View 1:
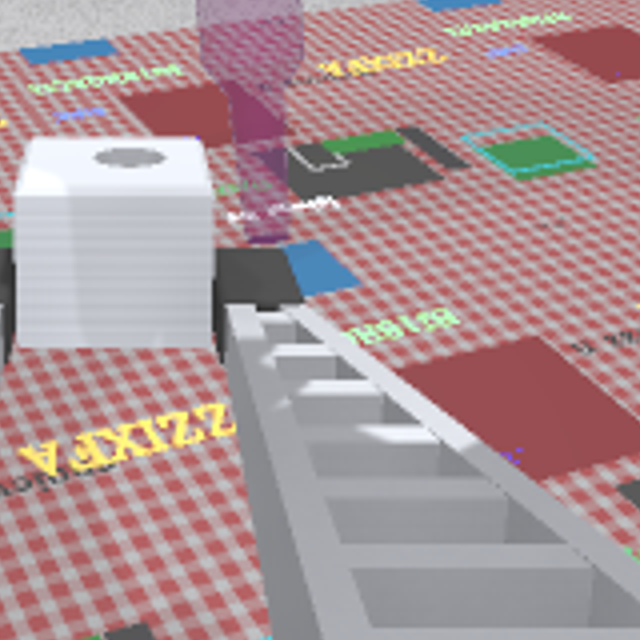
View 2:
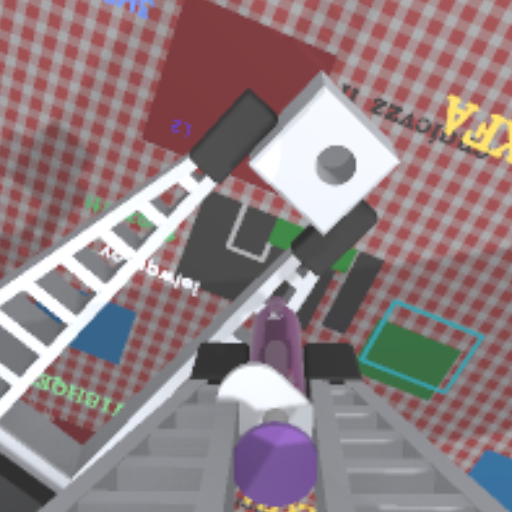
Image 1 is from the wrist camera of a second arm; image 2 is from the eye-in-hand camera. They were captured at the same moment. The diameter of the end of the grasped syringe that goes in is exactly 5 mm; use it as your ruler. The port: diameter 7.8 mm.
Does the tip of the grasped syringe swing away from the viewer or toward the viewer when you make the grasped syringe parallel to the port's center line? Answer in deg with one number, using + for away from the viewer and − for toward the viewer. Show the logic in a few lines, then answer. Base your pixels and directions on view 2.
If it were straight, the grasped syringe would be seen about 24° from end-on
It's seen about 15° from end-on
Its rear end leans 24 - 15 = 9° toward the viewer, so its tip points away from the viewer
Answer: -9
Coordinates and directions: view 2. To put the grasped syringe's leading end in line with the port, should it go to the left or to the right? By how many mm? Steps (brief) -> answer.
Tip at (276, 305), port at (335, 165)
Gap along the axis ≈ 0.5 mm
Pushed straight in, it lands at (276, 304)
Its miss has a component of 66.6 px to the left
Scale that way ≈ 5.05 px/mm
Offset = 66.6 / 5.05 = 13.2 mm
Answer: 13.2 mm right
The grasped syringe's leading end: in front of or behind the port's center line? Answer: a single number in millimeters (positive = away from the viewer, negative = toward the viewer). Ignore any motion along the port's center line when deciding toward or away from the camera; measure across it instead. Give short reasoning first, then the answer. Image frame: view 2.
View 2: tip at (276, 305), port at (335, 165)
View 1: tip at (267, 239), port at (129, 157)
Let g be the gap along the axis, d the offset away from view 2's camera, and s the offset to the right in view 2
s ≈ -13.2 mm
In view 2 it looks 25.2 mm out along the axis: 0.26 g + 0.95 d + 0.14 s = 25.2
In view 1 it looks -7.3 mm out along the axis: 0.96 g - 0.18 d + 0.2 s = -7.3
Solving: g = 0.5 mm, d = 28.3 mm
Answer: 28.3
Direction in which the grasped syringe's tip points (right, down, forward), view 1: [0.10, 0.97, 0.21]
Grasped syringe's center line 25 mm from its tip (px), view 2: (276, 341)
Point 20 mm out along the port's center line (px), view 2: (341, 196)
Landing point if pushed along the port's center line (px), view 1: (267, 244)
